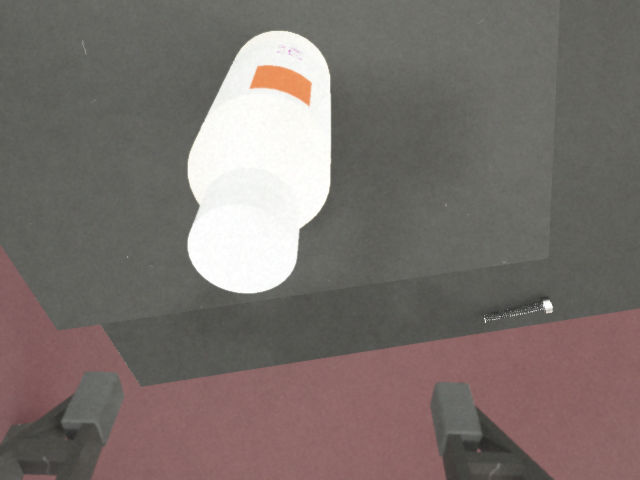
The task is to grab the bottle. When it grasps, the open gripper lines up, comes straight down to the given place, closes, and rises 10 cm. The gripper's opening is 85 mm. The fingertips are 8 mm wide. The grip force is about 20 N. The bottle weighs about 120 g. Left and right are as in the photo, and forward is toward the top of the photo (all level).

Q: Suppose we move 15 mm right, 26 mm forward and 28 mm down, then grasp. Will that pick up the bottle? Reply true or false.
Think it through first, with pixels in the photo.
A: Open fingertips: [185, 247] and [479, 256]
Their height above the table: 118 mm
Way in: clear.
The fingers overlap it by 14 mm from their tips.
They only catch its edge, so the first finger pushes it aside.
Answer: false

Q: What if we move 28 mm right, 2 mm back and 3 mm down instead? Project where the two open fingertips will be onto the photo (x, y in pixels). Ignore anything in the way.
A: [225, 382] and [529, 391]

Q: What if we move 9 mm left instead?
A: [88, 384] and [398, 393]

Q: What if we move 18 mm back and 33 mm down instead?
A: [162, 342] and [409, 350]

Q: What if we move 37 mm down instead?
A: [157, 296] and [414, 304]

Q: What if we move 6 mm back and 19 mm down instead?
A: [146, 347] and [420, 355]

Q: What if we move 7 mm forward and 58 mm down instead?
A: [170, 242] and [409, 249]

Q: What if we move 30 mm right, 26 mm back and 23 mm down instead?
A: [248, 384] and [500, 392]
